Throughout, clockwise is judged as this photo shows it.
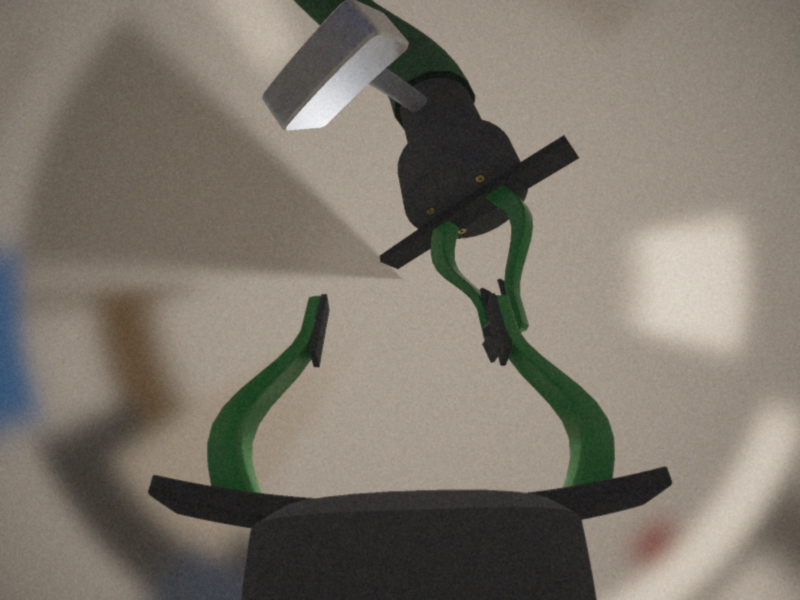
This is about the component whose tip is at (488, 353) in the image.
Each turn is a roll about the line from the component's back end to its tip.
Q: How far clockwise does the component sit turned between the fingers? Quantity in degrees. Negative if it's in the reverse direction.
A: 5.6
